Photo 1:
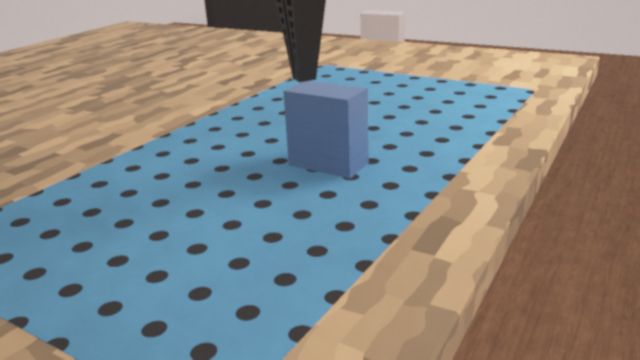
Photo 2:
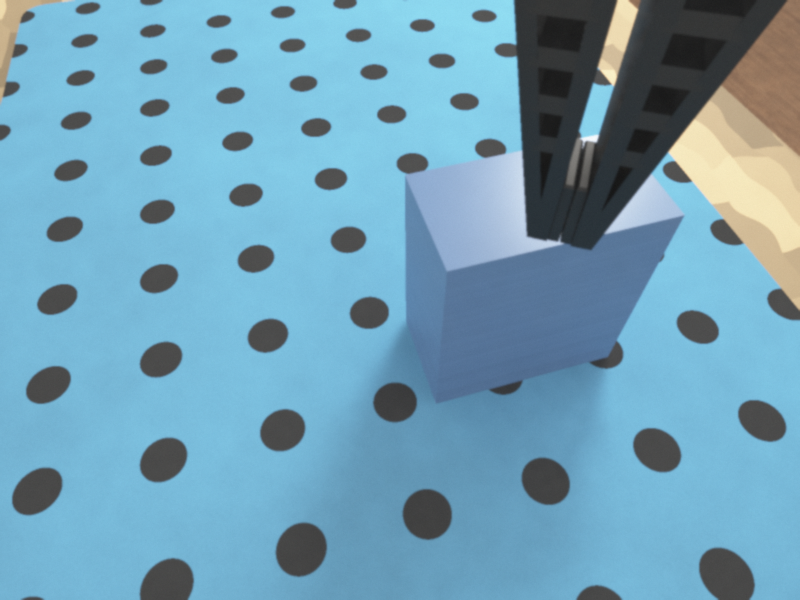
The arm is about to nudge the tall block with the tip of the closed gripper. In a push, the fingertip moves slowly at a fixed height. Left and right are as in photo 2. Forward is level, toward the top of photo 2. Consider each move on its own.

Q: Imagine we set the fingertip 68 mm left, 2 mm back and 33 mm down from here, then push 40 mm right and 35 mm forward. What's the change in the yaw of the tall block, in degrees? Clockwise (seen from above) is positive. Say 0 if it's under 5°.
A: 25

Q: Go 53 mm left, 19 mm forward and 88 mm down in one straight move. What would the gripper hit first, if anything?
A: The tall block

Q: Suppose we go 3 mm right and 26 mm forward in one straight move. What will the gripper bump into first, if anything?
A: Nothing
